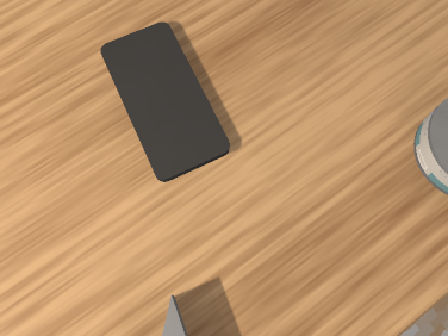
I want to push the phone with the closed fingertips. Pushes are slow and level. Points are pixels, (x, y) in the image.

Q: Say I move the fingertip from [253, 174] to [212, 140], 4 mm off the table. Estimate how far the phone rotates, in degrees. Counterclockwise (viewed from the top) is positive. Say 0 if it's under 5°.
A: 0
